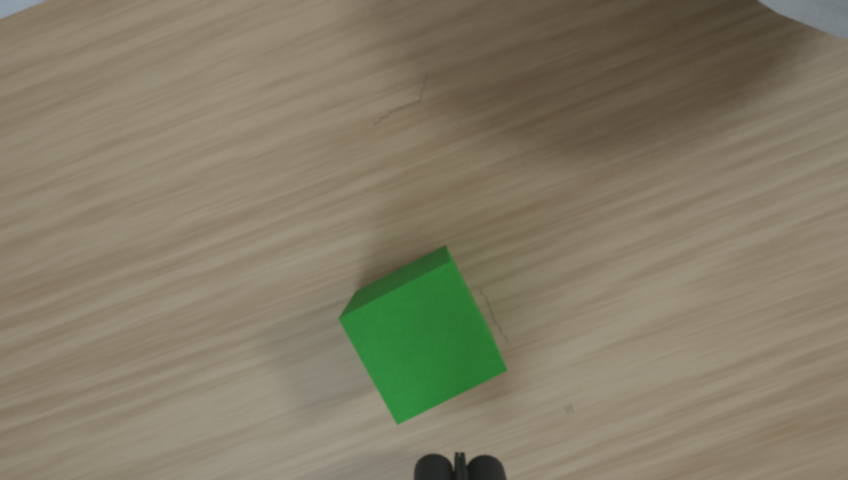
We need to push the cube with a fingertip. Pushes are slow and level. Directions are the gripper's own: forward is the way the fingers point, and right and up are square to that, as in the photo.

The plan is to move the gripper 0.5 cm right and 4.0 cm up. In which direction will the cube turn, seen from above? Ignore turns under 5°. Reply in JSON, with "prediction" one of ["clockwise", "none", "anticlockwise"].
{"prediction": "anticlockwise"}
